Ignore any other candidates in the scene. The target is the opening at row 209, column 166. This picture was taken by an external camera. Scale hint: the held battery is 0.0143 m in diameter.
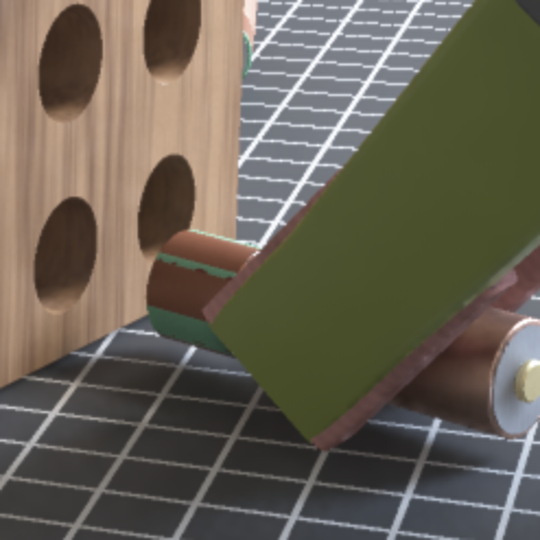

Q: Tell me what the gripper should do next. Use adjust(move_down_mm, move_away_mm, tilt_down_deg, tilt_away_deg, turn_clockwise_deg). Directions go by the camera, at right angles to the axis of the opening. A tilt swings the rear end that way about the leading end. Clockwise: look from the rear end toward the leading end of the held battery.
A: adjust(-9.0, 9.7, -2, 8, 0)
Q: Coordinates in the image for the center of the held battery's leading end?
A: (179, 284)
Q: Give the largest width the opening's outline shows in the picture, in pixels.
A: 114
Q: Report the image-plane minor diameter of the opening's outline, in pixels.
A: 55
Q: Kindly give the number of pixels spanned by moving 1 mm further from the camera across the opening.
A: 3.6
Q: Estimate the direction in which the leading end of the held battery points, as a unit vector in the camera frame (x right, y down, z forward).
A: [-0.67, -0.14, 0.73]
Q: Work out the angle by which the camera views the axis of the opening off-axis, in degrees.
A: 62
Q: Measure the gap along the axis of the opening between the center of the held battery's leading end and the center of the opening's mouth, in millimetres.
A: 9
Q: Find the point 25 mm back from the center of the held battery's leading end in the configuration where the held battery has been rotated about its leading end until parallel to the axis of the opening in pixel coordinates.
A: (358, 324)
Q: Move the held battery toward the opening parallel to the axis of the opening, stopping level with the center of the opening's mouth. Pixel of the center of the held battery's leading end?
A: (117, 270)
